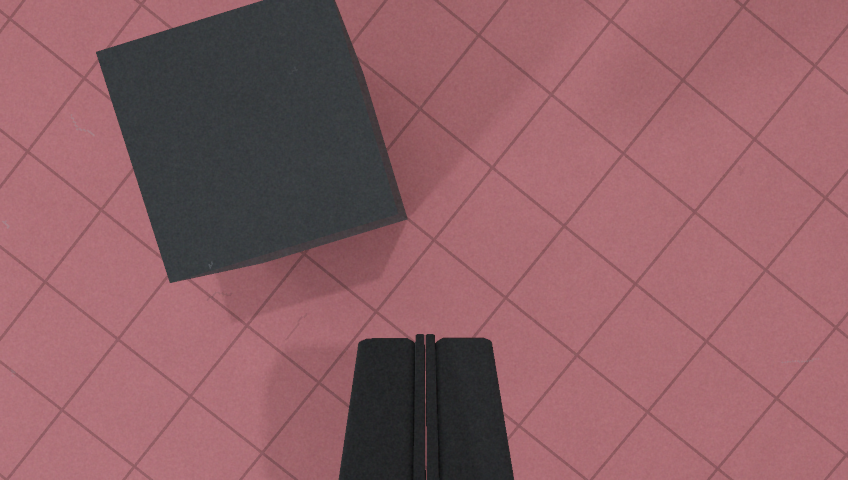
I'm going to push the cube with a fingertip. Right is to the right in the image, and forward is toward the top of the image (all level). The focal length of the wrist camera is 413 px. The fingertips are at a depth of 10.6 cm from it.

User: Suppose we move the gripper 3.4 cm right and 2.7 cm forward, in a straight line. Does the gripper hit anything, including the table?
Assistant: No
